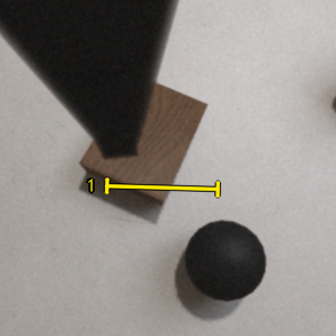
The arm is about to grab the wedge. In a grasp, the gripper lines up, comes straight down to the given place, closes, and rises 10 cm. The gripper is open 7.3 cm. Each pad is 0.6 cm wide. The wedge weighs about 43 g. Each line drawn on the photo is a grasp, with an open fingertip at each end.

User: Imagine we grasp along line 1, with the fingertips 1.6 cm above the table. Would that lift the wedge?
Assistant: No
